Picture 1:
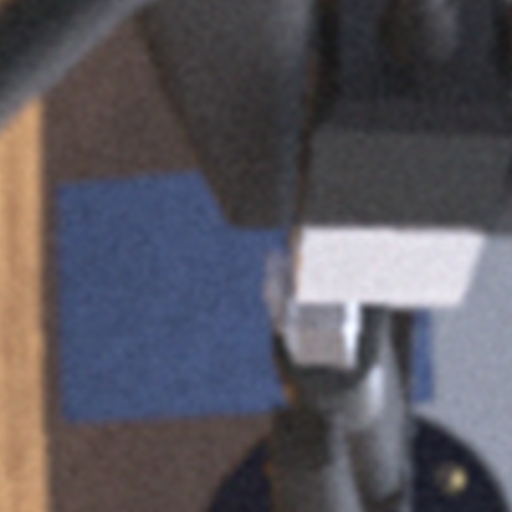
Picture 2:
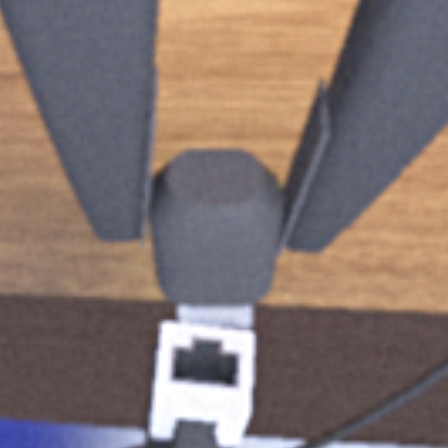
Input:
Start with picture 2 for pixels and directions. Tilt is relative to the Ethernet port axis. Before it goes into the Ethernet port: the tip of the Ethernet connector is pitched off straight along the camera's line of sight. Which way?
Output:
Away from the lens

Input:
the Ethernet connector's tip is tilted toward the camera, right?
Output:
no

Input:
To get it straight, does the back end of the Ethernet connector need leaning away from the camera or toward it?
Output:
Away from the camera

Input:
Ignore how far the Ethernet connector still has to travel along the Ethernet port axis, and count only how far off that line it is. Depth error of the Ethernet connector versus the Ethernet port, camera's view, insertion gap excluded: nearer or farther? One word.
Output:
farther

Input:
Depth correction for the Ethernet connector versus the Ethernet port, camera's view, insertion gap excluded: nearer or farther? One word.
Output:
nearer

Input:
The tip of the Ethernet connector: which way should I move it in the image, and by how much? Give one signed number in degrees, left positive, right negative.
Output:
4.7°
